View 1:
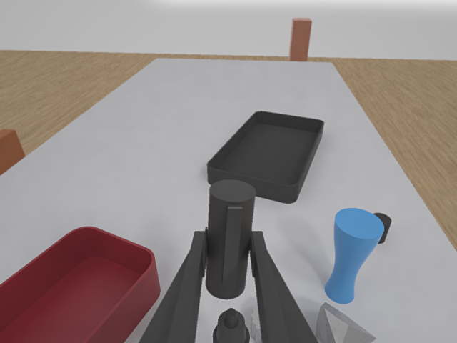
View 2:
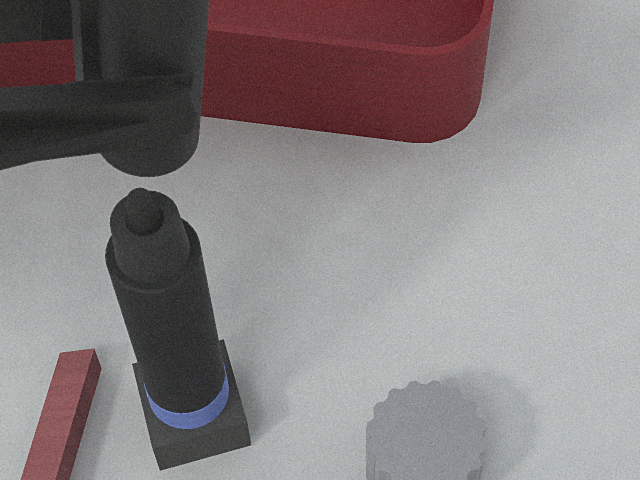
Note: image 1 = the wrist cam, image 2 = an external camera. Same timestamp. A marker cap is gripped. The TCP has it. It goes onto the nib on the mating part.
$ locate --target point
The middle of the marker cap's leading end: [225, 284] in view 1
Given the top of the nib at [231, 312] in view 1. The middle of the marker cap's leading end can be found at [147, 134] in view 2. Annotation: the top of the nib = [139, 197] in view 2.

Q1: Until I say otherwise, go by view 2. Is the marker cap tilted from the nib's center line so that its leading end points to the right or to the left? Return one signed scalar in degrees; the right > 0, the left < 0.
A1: -8
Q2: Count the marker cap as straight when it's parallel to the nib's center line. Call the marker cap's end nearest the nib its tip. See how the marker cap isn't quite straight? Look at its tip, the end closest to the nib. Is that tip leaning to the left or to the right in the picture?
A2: Left
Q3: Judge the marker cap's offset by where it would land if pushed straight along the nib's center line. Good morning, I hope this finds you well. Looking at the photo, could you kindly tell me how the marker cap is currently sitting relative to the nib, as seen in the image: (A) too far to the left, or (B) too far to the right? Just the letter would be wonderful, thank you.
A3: B
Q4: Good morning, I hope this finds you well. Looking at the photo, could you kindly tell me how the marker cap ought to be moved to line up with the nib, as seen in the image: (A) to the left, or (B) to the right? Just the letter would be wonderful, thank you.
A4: A
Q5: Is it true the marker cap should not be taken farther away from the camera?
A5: Yes
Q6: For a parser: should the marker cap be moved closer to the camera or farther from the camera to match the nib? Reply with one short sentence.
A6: It should be moved closer to the camera.
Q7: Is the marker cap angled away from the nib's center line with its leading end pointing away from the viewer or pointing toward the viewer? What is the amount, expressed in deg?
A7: 4° away
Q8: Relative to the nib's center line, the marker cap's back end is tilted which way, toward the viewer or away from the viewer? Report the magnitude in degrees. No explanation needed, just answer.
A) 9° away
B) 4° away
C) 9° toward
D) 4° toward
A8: D
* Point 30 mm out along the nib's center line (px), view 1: [231, 268]
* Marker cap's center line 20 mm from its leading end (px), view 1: [228, 249]
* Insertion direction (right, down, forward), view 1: [0.00, 0.85, 0.53]
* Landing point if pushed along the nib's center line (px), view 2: [157, 180]
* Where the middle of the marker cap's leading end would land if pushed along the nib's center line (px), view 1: [225, 304]
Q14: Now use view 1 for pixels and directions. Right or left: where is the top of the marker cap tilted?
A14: right
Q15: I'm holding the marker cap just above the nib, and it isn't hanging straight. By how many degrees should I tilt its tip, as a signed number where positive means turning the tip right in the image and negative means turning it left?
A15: 4°
